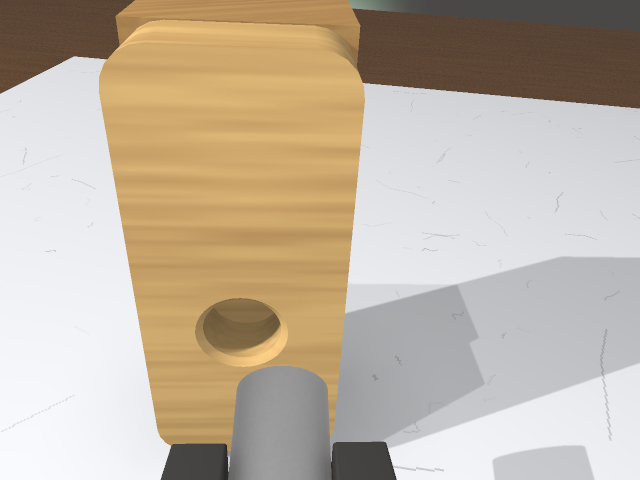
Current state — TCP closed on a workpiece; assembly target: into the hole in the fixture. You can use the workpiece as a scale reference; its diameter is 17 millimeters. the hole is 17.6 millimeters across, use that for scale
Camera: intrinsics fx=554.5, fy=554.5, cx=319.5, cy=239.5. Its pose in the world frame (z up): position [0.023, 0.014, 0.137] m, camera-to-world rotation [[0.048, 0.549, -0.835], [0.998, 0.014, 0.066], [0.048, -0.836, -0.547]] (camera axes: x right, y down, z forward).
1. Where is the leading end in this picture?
[282, 392]
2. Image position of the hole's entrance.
[241, 334]
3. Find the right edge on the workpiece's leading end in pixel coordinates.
[327, 394]
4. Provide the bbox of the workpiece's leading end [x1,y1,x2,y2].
[236, 366, 327, 416]
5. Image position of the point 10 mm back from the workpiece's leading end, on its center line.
[281, 443]
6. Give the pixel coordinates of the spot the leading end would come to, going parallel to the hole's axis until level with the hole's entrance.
[283, 314]
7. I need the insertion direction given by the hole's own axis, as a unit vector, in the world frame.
[-1.00, 0.00, 0.00]
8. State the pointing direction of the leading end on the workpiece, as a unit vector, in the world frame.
[-0.99, 0.01, 0.15]
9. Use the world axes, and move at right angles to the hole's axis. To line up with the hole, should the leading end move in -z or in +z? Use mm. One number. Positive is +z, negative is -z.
-6
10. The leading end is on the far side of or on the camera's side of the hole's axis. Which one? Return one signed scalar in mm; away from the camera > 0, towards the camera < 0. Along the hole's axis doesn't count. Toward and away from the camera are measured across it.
-6
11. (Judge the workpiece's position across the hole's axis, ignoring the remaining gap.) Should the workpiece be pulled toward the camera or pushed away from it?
pushed
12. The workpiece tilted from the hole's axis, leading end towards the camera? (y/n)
yes
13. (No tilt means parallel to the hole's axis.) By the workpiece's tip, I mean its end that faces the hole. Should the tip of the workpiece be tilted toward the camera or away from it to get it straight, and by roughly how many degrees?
Away from the camera, 9°
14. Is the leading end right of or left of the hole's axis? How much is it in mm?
right, 9 mm
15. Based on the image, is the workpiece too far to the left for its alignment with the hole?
No
